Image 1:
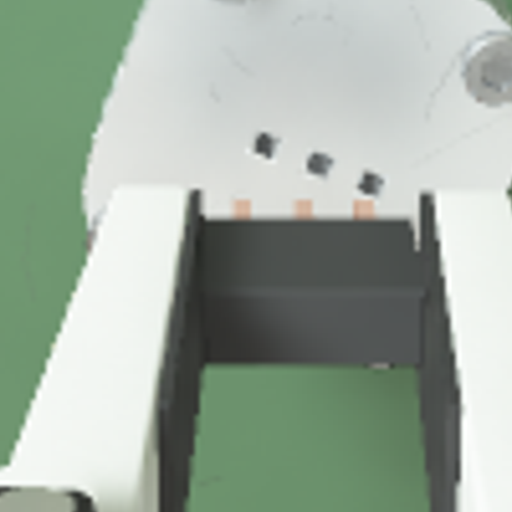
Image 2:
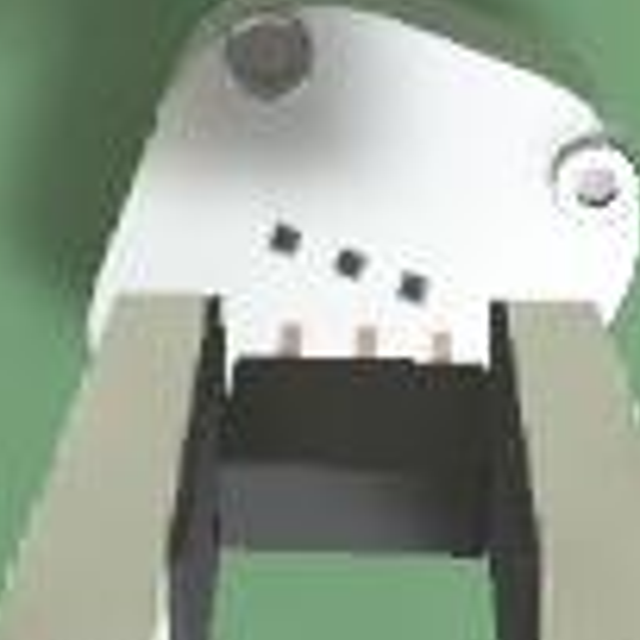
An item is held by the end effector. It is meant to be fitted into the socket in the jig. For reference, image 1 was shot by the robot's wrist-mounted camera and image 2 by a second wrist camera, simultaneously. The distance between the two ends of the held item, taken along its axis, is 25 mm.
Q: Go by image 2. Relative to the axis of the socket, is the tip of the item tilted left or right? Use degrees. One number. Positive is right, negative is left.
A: 2
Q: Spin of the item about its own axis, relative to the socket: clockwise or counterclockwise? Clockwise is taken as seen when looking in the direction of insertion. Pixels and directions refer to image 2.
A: counterclockwise
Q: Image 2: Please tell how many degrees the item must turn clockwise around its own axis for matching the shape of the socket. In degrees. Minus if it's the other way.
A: 21
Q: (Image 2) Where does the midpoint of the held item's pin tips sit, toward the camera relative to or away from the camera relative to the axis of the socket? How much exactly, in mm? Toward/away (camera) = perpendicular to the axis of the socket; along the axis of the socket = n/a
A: away, 0.5 mm
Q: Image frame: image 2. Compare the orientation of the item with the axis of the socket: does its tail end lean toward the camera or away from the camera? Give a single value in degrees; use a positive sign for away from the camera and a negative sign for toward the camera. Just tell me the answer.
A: 1
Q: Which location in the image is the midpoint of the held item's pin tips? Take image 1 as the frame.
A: [302, 208]
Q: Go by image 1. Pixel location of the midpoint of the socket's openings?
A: [318, 166]
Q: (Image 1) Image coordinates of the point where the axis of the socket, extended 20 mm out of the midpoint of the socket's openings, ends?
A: [321, 253]
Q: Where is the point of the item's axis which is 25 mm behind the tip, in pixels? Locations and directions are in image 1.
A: [314, 328]
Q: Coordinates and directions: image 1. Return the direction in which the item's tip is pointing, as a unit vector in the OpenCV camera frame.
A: [-0.04, -0.30, 0.95]
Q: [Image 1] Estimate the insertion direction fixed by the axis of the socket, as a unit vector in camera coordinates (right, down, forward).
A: [-0.01, -0.32, 0.95]
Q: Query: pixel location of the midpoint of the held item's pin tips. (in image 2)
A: [367, 336]
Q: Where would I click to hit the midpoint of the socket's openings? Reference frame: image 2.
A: [349, 265]
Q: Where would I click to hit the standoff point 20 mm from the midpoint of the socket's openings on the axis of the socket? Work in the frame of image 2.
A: [343, 376]
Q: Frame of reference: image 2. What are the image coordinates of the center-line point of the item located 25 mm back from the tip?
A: [349, 509]
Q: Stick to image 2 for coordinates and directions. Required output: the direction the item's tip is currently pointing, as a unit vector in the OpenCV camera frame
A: [0.04, -0.36, 0.93]
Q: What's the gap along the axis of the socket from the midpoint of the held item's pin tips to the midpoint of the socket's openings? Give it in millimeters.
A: 11.8 mm
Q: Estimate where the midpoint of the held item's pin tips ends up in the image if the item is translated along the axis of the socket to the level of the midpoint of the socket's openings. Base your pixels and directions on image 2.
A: [369, 272]
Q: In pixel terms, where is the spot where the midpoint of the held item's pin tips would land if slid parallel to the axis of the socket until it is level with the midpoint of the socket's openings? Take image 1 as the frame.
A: [302, 160]
